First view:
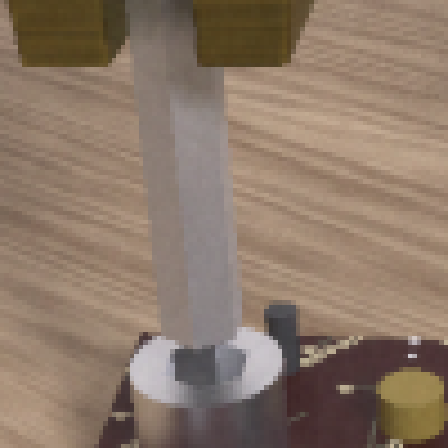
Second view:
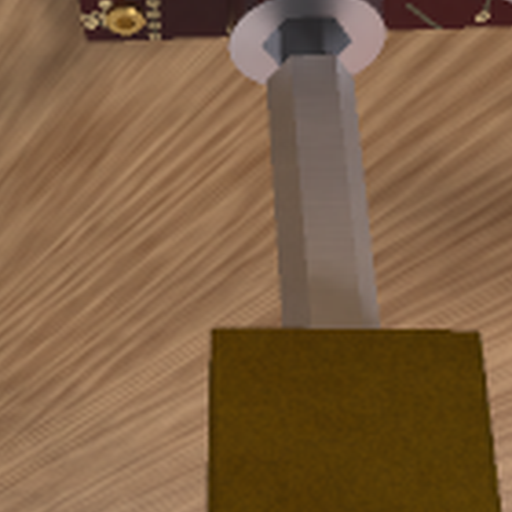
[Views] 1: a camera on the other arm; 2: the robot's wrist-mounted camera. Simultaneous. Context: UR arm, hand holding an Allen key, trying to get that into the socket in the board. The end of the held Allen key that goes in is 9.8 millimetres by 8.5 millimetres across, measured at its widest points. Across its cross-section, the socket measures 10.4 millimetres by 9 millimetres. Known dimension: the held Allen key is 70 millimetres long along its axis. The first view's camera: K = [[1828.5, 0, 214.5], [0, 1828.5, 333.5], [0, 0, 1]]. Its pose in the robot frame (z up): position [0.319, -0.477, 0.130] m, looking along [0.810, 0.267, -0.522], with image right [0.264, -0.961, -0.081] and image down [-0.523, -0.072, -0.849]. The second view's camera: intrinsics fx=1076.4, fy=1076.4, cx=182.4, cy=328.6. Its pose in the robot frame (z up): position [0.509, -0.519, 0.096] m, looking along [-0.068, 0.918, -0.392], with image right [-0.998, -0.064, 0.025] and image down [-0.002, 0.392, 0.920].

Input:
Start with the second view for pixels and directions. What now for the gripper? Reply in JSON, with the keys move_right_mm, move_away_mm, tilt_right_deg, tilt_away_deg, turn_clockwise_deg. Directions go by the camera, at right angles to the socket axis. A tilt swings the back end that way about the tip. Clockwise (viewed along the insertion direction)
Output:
{"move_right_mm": 0.0, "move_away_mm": 0.0, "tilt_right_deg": 0, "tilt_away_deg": 0, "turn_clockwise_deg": 0}
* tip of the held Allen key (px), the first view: (202, 331)
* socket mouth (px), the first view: (206, 364)
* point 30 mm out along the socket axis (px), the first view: (182, 125)
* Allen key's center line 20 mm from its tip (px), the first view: (188, 173)
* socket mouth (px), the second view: (306, 43)
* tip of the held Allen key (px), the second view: (309, 74)
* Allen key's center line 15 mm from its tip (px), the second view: (319, 191)
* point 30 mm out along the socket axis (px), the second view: (327, 281)
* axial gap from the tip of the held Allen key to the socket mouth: 4.4 mm
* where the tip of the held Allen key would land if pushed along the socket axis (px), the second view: (306, 43)
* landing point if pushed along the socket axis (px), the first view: (206, 363)

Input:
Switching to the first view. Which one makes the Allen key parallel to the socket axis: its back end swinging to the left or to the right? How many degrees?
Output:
0.3° left

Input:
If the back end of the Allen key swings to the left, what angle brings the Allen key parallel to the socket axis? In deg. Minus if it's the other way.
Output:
0.3
